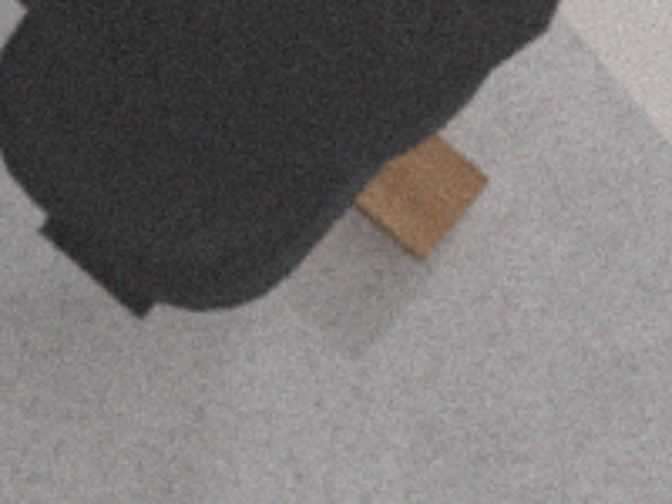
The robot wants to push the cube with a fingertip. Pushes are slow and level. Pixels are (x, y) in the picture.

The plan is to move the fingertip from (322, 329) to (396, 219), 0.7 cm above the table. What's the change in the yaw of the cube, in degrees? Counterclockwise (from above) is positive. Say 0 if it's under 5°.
0
